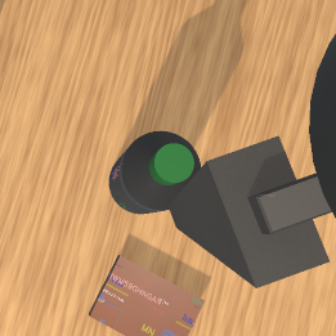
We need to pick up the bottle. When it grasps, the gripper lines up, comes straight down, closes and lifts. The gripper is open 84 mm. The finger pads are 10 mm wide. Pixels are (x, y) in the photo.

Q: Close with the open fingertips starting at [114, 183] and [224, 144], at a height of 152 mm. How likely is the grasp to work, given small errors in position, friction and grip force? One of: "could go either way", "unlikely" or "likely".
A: likely
